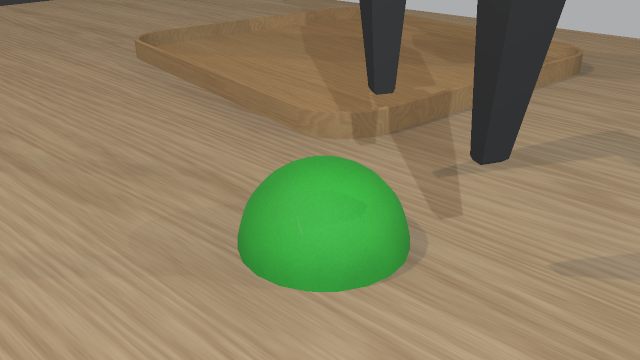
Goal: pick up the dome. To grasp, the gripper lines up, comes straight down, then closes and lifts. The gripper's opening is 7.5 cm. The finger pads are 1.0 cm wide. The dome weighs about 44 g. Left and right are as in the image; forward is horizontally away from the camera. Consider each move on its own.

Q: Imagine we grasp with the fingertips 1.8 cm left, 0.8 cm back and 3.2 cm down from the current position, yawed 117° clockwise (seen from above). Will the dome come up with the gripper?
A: No

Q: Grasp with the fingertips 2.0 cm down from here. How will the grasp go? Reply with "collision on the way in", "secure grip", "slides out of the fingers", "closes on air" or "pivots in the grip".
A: closes on air

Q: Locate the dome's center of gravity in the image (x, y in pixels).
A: [323, 212]

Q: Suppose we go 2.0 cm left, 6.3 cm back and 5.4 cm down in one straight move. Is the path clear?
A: No

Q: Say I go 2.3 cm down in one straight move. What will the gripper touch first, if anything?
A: Nothing

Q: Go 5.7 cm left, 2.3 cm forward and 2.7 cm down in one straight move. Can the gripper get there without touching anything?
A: No.

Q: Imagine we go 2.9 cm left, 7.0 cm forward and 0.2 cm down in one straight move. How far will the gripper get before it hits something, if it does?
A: All the way
